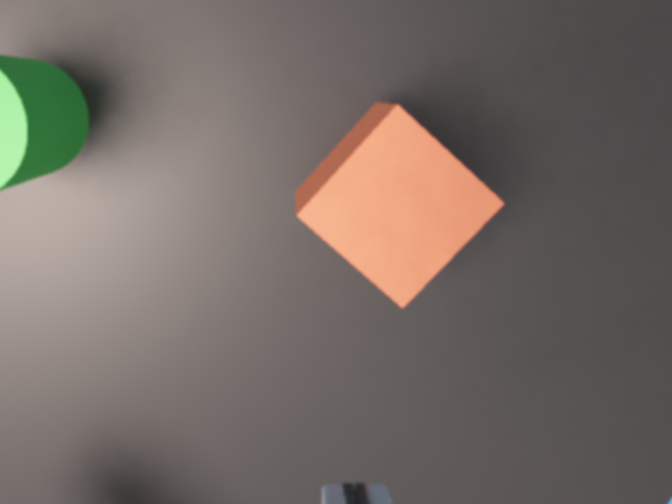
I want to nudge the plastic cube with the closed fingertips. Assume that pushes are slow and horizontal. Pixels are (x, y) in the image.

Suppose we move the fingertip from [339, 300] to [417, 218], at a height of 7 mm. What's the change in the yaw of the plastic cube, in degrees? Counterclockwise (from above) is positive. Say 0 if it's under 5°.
44
